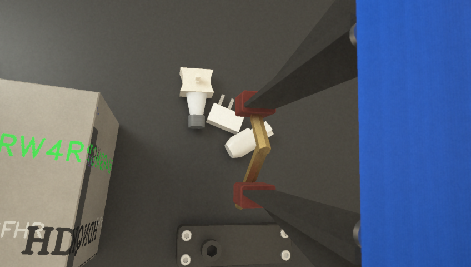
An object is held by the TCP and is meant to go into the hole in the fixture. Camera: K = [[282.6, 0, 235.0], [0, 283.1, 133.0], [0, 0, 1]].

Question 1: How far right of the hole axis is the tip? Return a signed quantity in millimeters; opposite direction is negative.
17
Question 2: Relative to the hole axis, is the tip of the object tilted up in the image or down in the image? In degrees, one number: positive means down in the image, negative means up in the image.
30
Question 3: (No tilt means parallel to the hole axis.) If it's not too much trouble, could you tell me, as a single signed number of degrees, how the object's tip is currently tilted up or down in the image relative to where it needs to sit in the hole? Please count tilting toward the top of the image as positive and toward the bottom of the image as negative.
-30°
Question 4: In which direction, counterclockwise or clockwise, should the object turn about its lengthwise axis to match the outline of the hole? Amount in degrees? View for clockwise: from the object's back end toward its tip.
clockwise, 1°
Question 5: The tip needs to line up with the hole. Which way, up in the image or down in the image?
down
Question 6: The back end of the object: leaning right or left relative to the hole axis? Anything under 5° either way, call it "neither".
neither
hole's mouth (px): (211, 250)
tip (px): (239, 205)
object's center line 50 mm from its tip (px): (259, 156)
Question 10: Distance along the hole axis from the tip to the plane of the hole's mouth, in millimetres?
Hard to tell from nearly end-on: roughly 0 to 9 mm. A look from the side would help.
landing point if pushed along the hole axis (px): (239, 205)
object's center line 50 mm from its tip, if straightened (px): (266, 207)
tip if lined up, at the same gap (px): (212, 251)
